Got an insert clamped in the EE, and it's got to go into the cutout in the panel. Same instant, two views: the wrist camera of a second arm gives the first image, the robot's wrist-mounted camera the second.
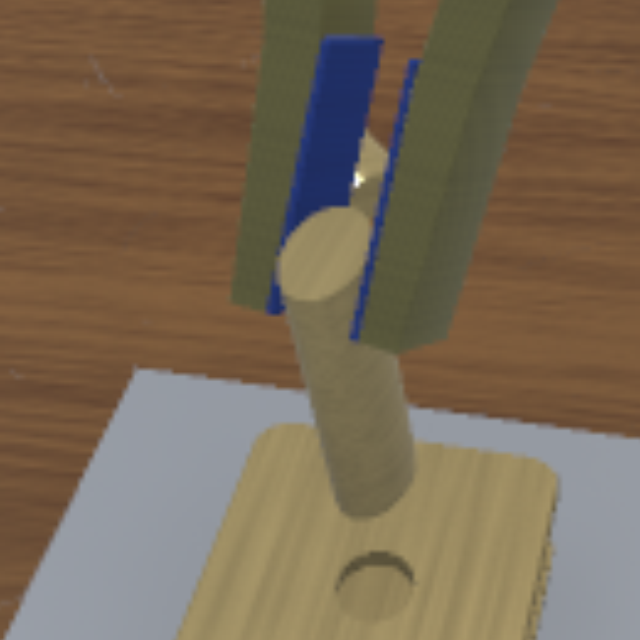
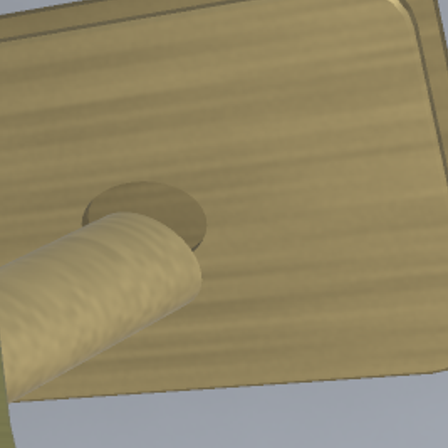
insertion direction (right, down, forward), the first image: [0.02, 0.82, 0.57]
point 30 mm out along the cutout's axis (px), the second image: [36, 365]
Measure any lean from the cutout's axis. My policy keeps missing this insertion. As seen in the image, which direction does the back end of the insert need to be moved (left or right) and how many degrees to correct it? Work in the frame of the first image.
Right, 8 degrees
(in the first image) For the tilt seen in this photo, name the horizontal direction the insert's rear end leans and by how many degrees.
Left, 8°
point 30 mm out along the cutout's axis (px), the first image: [384, 368]
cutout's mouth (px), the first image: [375, 586]
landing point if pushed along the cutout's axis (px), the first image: [372, 560]
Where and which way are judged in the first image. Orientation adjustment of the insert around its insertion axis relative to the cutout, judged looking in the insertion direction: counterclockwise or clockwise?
counterclockwise
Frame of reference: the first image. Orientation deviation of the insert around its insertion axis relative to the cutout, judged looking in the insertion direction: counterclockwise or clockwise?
clockwise
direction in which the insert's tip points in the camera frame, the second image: [0.70, -0.27, 0.66]
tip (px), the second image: [145, 259]
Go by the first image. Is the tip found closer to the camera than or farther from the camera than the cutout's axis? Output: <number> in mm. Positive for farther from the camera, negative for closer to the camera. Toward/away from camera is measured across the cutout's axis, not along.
4
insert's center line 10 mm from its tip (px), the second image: [71, 298]
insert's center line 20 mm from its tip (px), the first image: [351, 370]
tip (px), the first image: [375, 475]
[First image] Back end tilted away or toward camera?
toward
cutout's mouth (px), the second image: [143, 224]
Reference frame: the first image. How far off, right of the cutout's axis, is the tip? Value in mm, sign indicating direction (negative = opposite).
-1
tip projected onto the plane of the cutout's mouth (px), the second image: [183, 207]
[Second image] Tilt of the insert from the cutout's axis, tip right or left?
right
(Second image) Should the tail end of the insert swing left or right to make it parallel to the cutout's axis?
right
